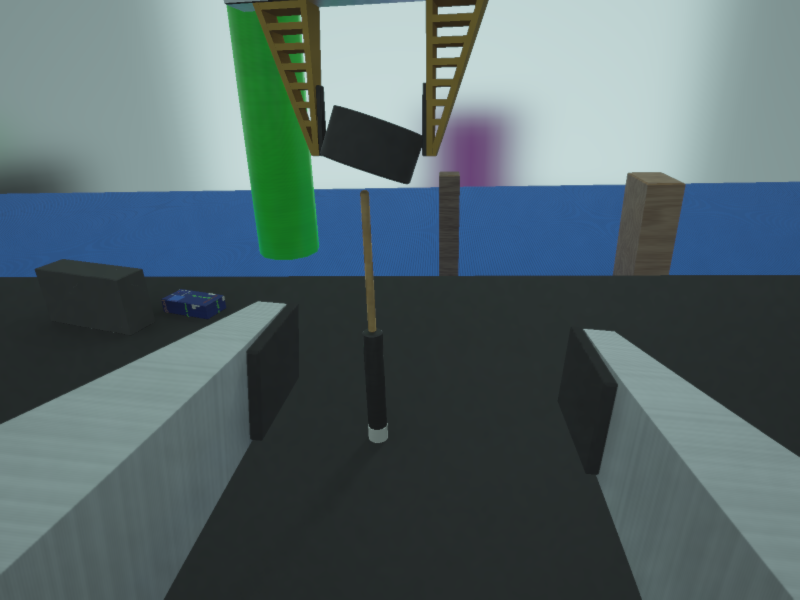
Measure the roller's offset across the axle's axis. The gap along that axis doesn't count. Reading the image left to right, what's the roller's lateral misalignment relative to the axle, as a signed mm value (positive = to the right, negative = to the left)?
+0.8 mm

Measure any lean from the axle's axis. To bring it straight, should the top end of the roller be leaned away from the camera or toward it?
Lean it 7 degrees toward the camera.

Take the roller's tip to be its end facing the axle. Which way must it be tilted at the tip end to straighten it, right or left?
right

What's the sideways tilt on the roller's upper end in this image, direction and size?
Right, 21°

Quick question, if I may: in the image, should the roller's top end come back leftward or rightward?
It should come back 21° leftward.
